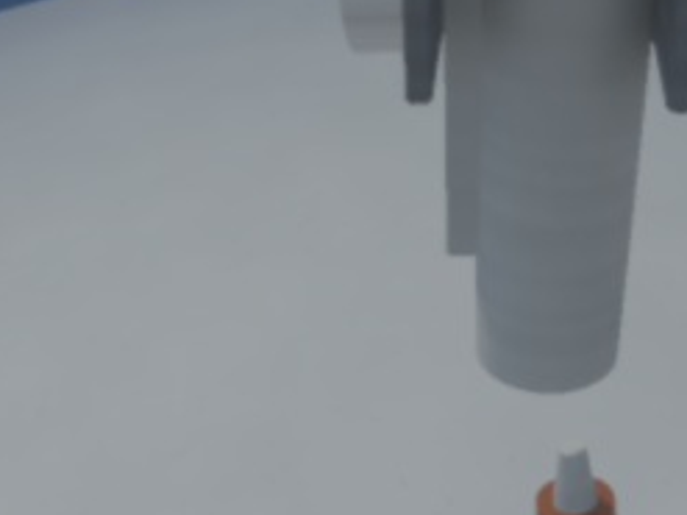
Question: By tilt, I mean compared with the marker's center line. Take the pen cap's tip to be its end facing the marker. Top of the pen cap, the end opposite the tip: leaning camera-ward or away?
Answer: Camera-ward
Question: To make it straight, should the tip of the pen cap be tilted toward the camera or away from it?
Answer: The tip should be tilted 6° toward the camera.
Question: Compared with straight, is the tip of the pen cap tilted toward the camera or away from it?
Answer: The tip is tilted 6° away from the camera.
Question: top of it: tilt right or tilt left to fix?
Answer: left
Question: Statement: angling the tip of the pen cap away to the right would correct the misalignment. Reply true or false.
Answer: true
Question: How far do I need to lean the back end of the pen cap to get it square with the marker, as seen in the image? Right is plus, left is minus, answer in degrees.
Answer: -6°
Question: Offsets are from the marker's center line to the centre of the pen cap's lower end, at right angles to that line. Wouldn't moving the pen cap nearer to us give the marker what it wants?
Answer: No
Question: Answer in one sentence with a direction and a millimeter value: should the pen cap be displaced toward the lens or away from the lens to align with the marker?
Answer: It should be displaced 1.5 mm away from the lens.
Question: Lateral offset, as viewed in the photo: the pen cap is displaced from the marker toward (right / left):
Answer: Left
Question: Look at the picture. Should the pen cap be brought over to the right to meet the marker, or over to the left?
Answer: right
